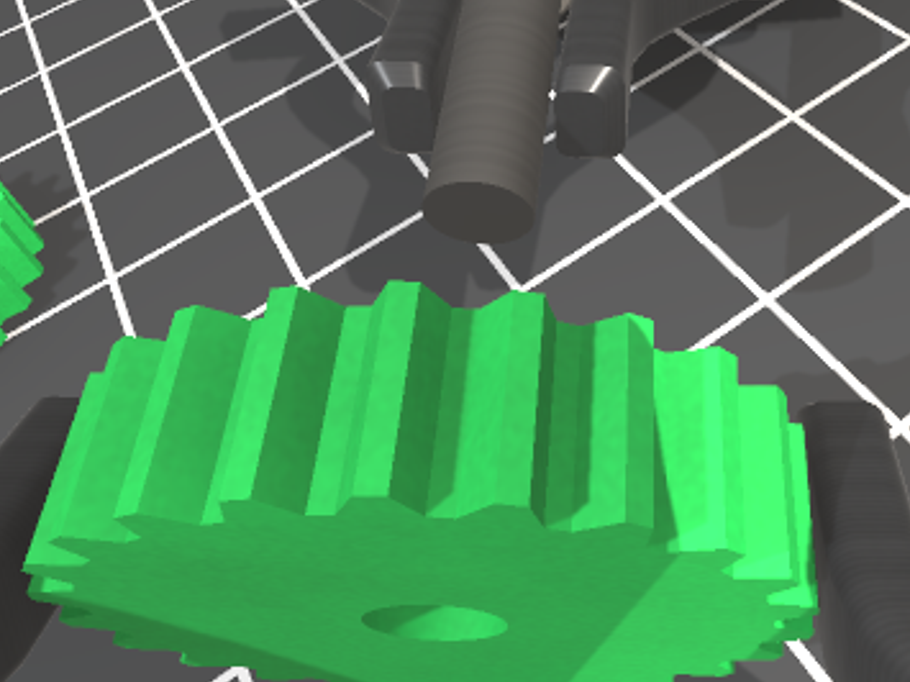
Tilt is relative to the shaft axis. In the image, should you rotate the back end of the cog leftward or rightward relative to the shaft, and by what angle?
Leftward, 2°
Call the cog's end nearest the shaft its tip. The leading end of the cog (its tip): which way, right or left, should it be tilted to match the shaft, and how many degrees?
Right, 2°
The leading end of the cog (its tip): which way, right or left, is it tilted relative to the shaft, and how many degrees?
Left, 2°
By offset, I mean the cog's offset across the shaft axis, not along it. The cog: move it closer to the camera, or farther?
Closer
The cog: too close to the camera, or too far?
Too far
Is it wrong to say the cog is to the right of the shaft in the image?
No
